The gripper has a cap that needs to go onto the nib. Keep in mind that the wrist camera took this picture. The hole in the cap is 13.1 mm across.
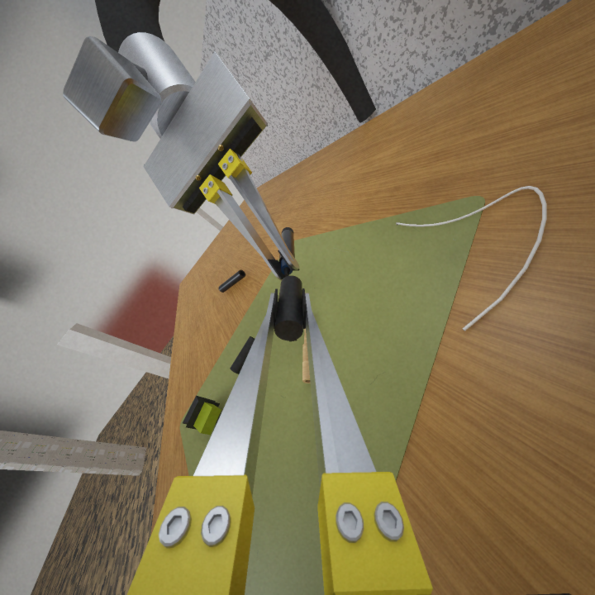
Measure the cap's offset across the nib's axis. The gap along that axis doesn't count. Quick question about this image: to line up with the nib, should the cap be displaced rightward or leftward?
It should be displaced leftward.
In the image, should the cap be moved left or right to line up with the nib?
Left
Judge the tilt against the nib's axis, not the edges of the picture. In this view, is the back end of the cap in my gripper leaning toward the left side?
Yes
